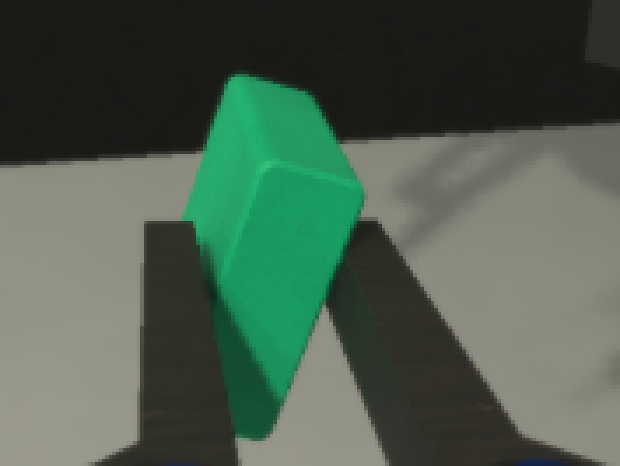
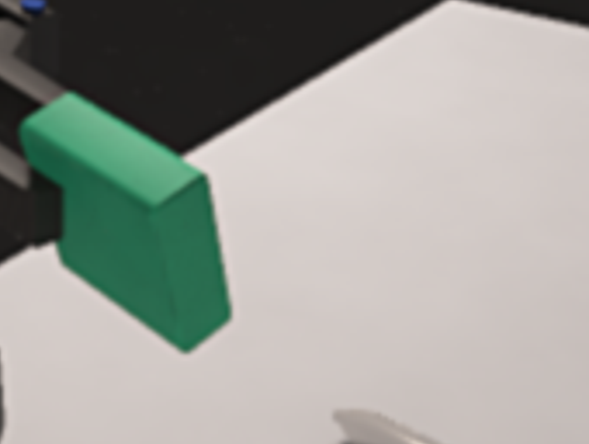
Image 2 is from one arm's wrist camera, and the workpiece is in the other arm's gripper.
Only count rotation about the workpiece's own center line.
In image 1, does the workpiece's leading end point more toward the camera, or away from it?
away
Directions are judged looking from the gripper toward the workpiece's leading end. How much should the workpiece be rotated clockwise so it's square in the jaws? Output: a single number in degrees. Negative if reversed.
-16.6
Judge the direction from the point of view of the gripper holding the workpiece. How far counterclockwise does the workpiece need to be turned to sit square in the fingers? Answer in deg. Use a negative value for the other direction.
16.6
